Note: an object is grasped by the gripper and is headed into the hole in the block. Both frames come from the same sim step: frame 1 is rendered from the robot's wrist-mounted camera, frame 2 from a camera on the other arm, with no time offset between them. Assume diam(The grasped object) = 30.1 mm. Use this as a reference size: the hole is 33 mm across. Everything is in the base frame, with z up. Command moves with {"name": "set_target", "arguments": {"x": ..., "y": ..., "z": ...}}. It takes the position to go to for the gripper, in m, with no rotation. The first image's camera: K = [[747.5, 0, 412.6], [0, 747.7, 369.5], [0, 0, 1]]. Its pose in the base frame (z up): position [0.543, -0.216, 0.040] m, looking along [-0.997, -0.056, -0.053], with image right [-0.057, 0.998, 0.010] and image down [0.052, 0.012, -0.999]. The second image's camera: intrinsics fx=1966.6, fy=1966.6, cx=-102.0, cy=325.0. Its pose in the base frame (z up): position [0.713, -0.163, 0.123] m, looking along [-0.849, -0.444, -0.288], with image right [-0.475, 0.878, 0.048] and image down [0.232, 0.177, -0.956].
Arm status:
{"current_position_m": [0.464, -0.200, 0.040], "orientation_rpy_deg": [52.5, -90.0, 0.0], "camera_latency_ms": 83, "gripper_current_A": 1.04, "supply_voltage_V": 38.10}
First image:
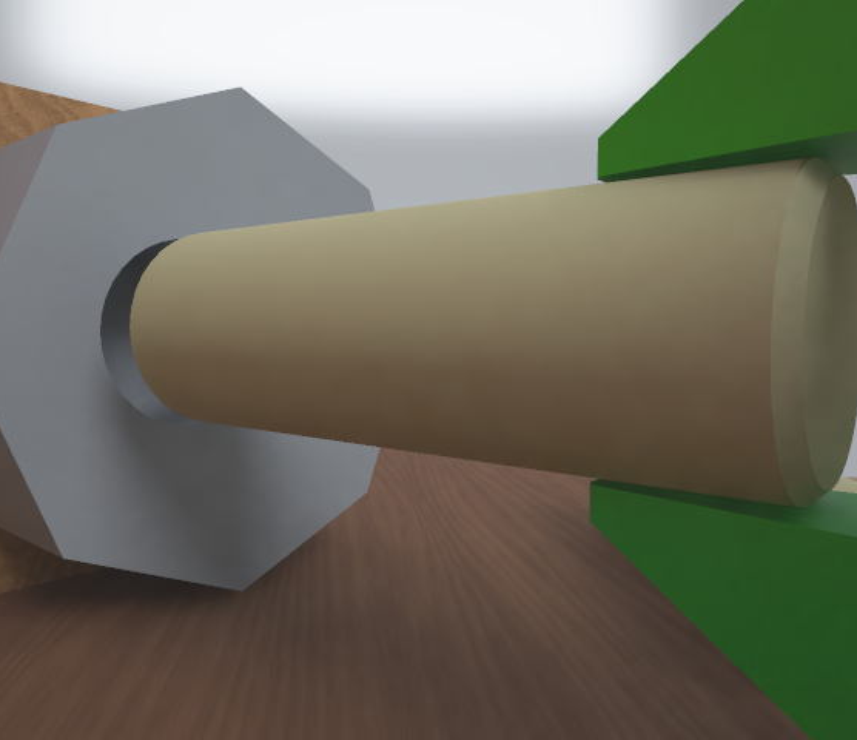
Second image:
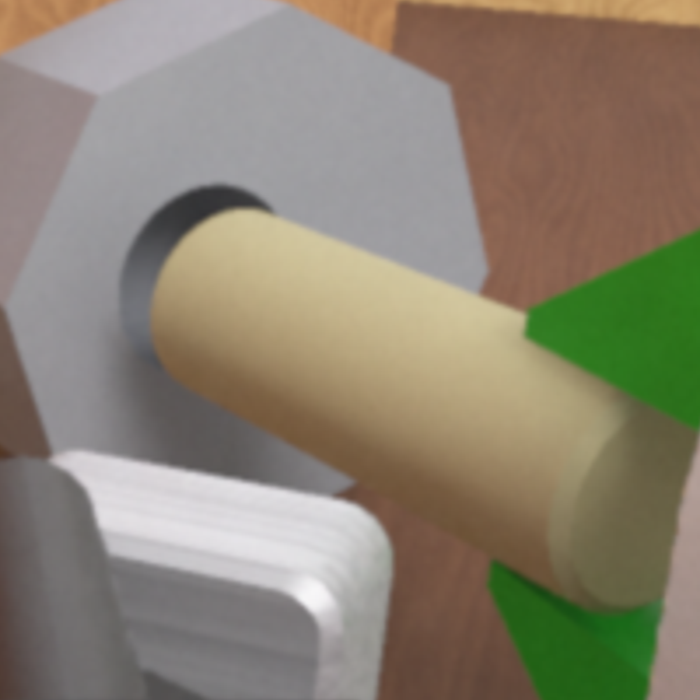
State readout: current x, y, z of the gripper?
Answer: [0.464, -0.200, 0.040]

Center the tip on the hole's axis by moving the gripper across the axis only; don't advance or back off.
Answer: {"name": "set_target", "arguments": {"x": 0.460, "y": -0.197, "z": 0.039}}
